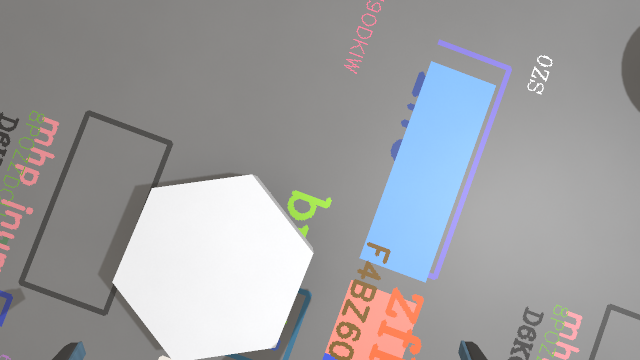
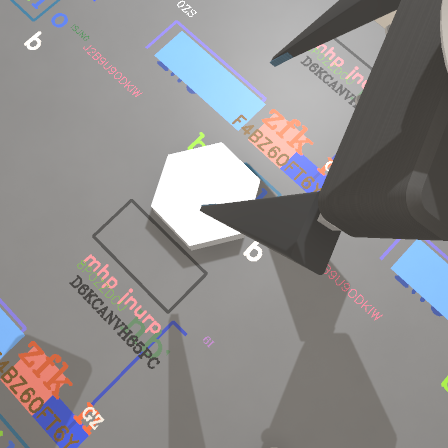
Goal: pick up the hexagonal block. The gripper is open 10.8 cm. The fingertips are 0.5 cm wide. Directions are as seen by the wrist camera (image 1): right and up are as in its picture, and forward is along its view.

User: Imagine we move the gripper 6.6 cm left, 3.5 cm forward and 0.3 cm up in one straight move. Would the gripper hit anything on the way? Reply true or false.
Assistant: false

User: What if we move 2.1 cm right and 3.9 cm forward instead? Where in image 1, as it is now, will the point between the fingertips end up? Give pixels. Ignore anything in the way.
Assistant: (341, 307)

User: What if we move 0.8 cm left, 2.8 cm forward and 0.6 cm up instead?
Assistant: (259, 298)
